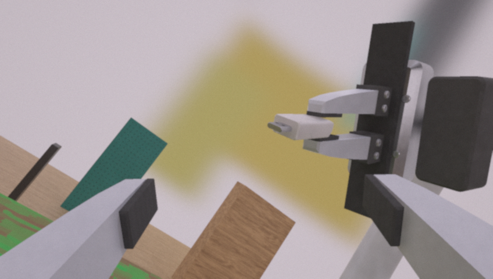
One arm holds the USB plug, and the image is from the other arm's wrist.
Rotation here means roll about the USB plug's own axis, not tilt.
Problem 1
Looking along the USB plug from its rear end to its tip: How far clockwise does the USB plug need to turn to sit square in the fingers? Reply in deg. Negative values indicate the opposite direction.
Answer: 8

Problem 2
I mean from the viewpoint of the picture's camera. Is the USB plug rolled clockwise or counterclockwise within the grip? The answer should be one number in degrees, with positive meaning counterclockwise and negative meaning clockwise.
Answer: -8
